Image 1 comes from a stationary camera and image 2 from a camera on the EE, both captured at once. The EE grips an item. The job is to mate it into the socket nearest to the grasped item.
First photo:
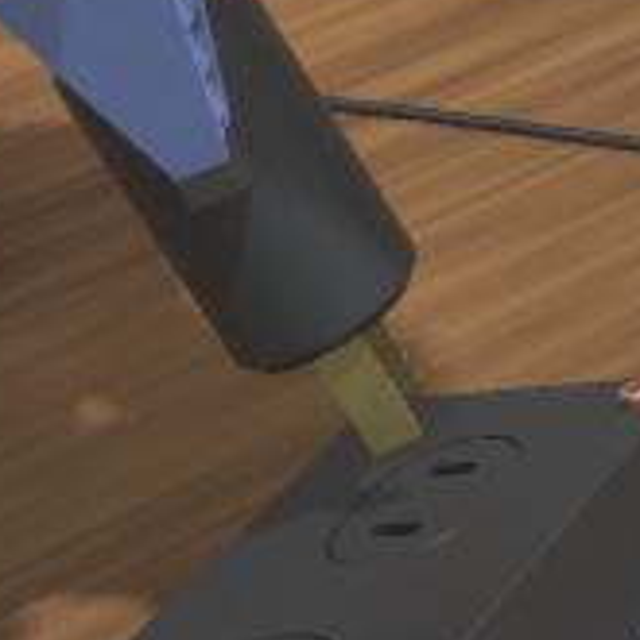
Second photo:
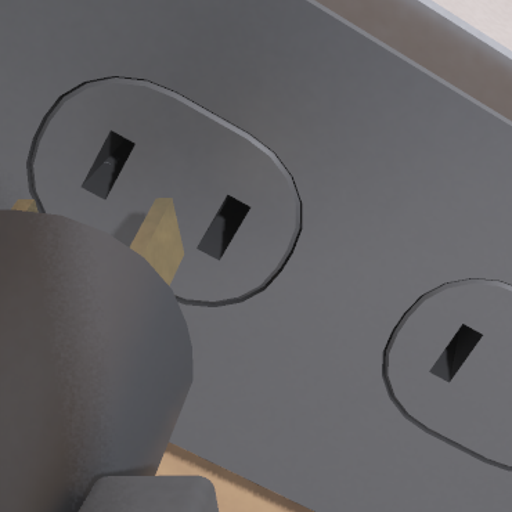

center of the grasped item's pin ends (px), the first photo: [403, 423]
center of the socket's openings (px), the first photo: [424, 499]
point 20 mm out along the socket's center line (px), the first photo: [358, 360]
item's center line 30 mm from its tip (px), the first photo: [276, 226]
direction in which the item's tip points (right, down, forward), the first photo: [0.48, 0.83, 0.28]
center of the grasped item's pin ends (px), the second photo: [104, 225]
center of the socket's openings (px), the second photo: [166, 197]
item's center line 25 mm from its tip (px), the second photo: [8, 386]
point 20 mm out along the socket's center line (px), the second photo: [99, 285]
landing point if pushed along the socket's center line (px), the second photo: [134, 188]
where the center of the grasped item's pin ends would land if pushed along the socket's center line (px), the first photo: [432, 484]

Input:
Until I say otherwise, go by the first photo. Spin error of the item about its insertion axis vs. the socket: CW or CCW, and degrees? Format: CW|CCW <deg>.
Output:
CCW 33

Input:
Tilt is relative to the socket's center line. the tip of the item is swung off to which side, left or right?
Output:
right

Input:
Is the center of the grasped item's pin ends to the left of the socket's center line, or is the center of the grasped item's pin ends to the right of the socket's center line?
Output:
right

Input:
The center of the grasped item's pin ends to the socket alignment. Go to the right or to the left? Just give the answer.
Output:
left

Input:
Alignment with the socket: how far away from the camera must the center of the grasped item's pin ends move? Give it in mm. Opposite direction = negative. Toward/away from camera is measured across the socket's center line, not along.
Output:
-2.8

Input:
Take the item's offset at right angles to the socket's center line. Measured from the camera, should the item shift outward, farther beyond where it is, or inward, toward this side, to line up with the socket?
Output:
Inward
